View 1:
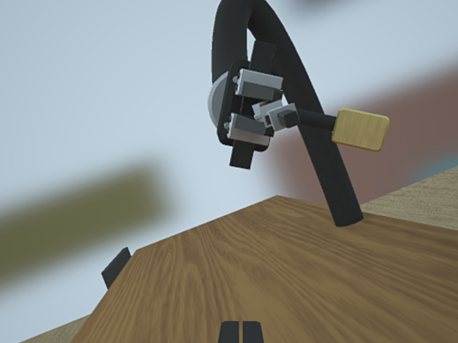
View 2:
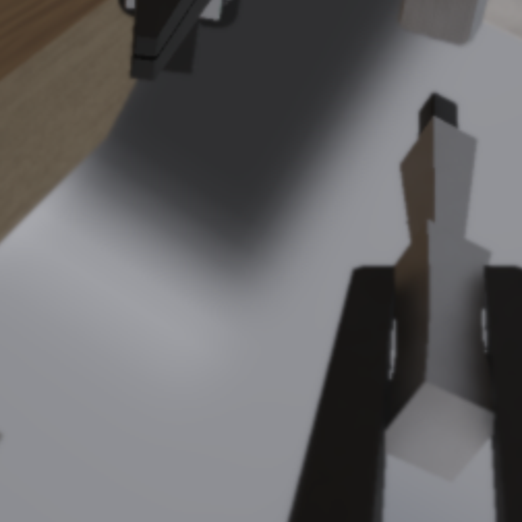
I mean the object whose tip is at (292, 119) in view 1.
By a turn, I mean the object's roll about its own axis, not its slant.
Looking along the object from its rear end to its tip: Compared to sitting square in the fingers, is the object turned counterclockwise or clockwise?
Clockwise
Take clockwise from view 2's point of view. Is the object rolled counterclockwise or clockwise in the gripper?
Clockwise
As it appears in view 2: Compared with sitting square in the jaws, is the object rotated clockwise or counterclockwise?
Clockwise
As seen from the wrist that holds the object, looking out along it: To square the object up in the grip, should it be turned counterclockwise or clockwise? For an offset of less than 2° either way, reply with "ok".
Counterclockwise
